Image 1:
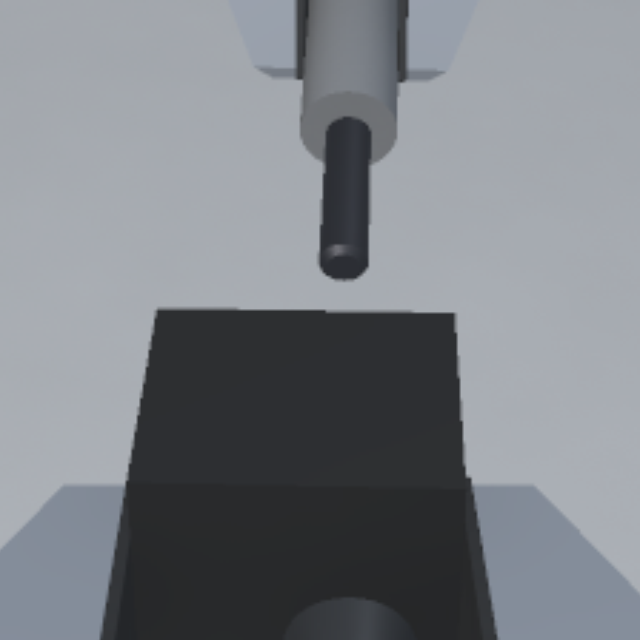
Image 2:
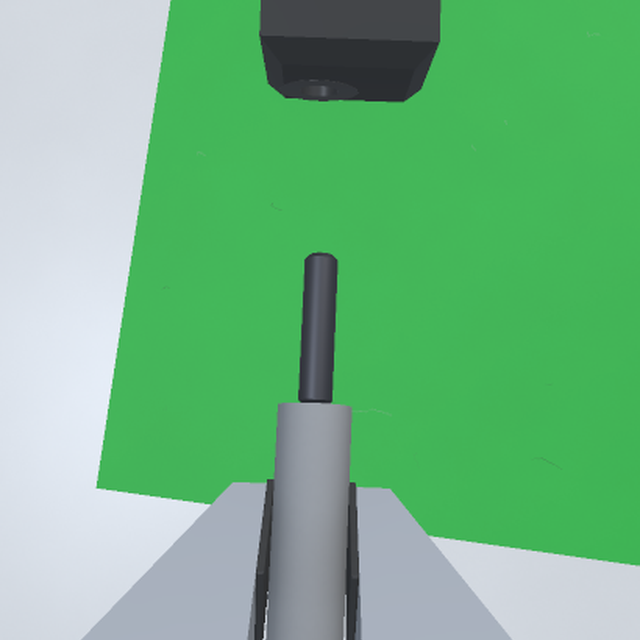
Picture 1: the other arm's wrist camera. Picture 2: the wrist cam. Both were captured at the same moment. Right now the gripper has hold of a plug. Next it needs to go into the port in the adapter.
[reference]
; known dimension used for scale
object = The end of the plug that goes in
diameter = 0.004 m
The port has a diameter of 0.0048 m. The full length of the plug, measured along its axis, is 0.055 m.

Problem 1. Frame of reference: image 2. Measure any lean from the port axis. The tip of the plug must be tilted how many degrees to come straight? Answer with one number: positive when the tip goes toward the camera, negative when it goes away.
+7°

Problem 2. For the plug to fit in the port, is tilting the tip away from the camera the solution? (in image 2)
No

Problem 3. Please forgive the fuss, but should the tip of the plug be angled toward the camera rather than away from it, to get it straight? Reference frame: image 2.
Yes

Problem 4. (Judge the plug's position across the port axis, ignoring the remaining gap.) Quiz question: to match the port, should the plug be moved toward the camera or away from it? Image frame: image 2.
Away from it

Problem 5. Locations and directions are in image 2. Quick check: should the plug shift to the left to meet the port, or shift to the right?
It should shift to the left.

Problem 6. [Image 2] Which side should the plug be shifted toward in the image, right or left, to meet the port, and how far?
Left, 1.0 mm
